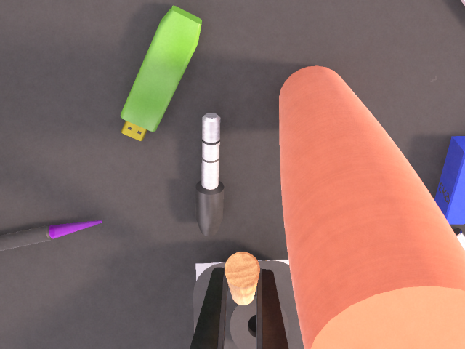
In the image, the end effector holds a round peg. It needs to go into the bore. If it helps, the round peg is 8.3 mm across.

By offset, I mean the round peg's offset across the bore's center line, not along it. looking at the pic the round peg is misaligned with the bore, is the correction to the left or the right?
to the right
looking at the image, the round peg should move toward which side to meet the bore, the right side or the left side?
the right side
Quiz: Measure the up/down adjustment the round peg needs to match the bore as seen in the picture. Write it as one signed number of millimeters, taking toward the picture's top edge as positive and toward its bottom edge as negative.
-11.6 mm
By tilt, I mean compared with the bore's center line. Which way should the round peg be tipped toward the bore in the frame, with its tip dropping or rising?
rising
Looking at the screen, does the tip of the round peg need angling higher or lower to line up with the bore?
Higher
